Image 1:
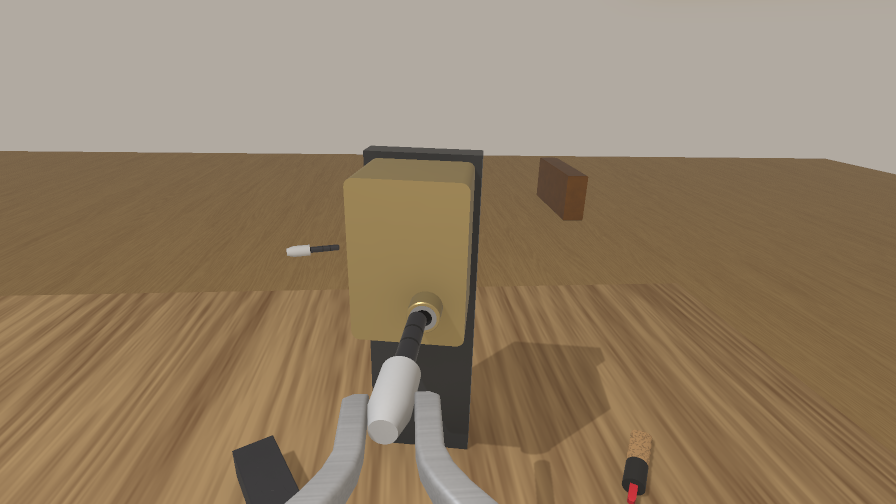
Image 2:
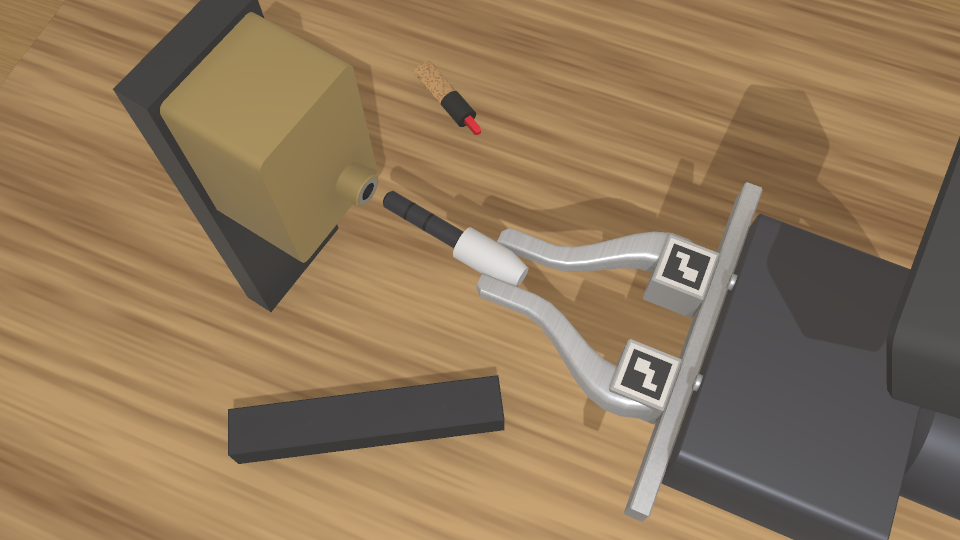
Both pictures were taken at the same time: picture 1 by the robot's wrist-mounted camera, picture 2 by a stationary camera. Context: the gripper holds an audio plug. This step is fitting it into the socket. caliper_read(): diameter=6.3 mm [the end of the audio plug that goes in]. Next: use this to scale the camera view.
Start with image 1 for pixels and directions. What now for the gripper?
Move the audio plug 0.0017 m to the right and 0.0045 m further from the camera. Then slide it straight in.
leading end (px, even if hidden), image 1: (417, 318)
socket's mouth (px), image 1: (422, 318)
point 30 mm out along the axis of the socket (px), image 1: (408, 367)
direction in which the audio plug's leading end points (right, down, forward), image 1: [0.10, -0.37, 0.92]
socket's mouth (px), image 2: (368, 191)
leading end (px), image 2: (386, 197)
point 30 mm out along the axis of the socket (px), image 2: (441, 234)
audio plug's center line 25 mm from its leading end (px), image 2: (449, 234)
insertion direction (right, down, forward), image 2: [-0.84, -0.49, 0.25]
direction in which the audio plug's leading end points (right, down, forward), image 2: [-0.84, -0.50, 0.24]
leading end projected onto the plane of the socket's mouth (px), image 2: (365, 185)
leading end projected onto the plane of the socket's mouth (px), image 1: (421, 306)
